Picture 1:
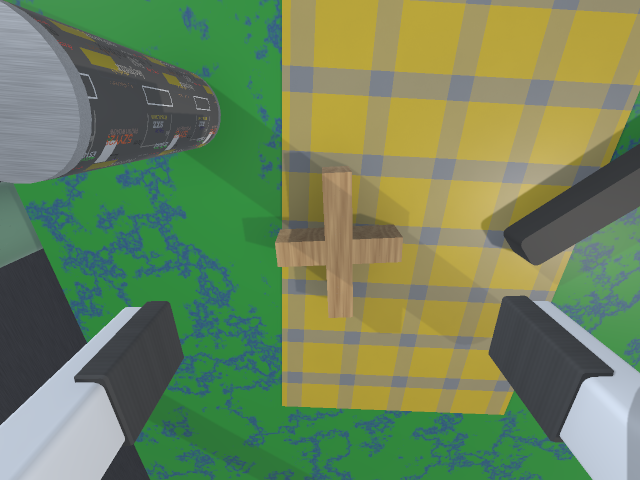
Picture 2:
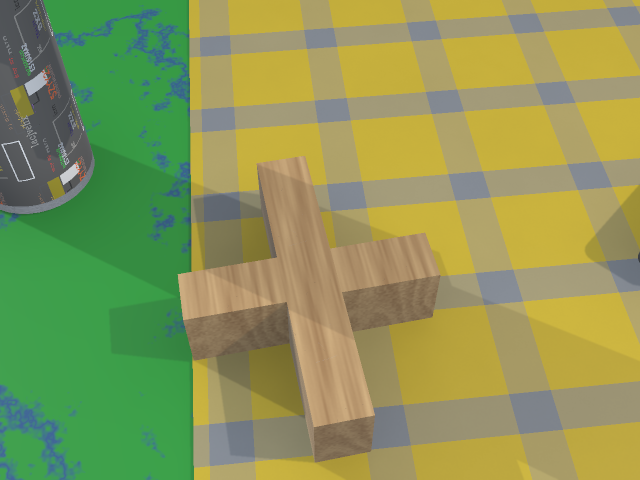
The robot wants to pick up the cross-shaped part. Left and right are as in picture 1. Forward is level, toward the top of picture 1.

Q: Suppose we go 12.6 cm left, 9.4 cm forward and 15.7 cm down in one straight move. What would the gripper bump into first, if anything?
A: The can
